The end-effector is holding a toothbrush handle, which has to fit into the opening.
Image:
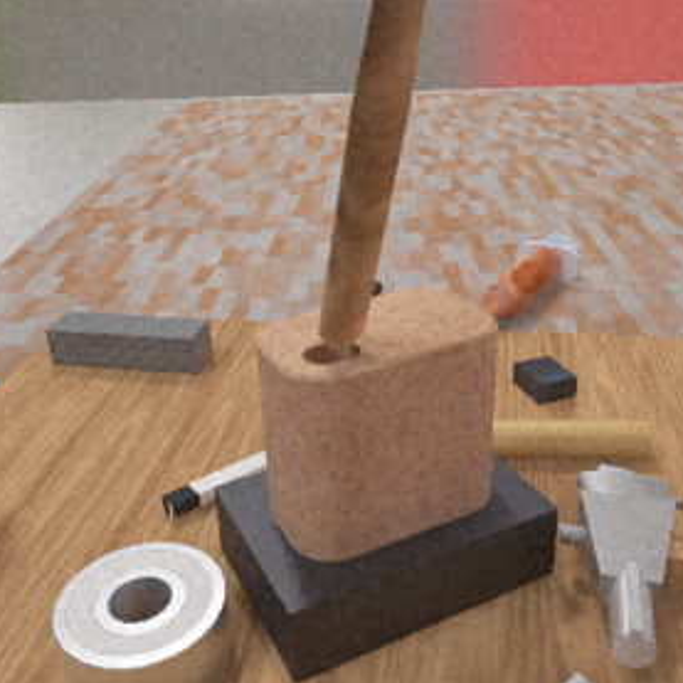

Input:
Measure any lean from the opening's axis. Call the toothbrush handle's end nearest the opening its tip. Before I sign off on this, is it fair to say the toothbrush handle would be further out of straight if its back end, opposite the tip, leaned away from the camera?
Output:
No
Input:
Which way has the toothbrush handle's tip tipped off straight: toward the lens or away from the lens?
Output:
Away from the lens, by 20°.
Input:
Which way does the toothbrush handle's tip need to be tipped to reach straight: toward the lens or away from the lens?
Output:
Toward the lens, by 20°.
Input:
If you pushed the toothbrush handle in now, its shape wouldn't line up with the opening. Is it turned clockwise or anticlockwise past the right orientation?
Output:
It's turned anticlockwise past it.
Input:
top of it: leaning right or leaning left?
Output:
right
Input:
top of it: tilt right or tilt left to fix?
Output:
left
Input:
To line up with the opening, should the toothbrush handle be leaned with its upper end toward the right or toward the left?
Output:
Its upper end should be leaned toward the left.
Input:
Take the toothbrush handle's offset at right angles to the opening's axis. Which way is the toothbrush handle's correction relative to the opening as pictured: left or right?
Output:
Left
